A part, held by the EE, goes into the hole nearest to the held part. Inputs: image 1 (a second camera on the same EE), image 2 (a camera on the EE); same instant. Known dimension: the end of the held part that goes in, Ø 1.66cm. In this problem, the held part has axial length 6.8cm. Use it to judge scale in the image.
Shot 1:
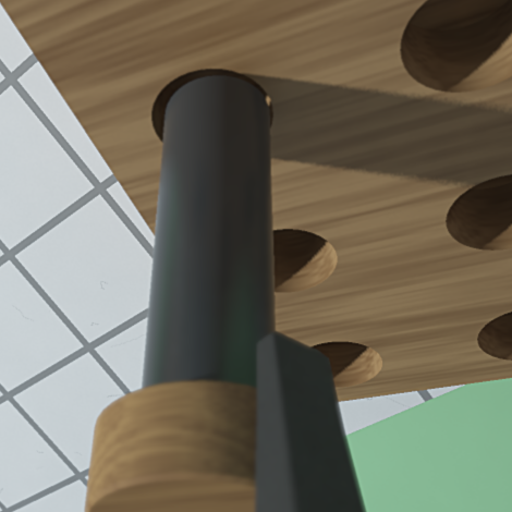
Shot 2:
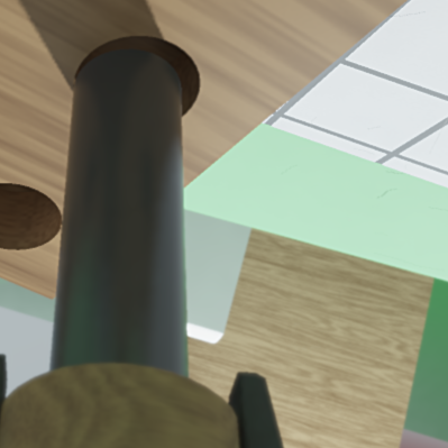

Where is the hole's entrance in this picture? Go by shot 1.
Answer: (211, 117)
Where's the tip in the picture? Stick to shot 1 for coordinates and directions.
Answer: (217, 117)
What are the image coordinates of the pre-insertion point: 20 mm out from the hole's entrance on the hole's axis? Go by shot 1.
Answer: (208, 207)
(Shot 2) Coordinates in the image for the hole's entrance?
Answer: (136, 87)
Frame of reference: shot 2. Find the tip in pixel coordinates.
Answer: (126, 92)
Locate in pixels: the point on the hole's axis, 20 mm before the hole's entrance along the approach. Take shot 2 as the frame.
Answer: (134, 180)
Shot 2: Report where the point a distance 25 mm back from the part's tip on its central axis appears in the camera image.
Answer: (123, 212)
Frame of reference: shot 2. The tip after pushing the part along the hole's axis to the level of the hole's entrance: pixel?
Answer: (126, 86)
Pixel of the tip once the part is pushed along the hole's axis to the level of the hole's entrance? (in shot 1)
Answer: (217, 112)
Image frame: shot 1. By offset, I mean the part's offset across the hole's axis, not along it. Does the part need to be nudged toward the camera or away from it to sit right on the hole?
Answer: Away from it
